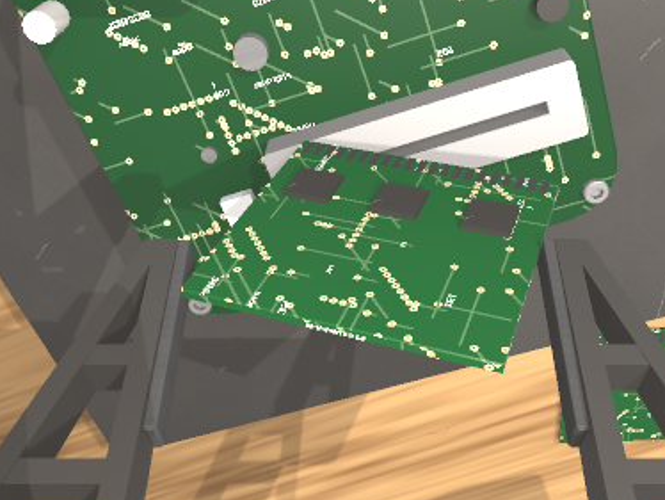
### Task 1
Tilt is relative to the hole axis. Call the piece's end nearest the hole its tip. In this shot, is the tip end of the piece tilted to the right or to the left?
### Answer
It's tilted to the right.

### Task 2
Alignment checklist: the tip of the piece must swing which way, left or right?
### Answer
left

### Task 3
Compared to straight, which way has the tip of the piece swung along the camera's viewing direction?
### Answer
Toward the camera

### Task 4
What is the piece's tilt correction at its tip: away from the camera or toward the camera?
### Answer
The tip needs 3.3° away from the camera.

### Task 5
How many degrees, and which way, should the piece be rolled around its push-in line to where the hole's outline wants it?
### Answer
18.3° counterclockwise.

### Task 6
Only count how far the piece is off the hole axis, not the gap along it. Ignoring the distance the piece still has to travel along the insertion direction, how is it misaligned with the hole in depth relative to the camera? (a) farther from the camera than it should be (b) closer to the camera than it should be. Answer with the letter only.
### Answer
b

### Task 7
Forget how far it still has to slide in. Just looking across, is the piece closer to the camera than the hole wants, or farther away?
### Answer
closer

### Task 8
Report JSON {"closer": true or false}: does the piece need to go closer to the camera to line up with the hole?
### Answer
{"closer": false}
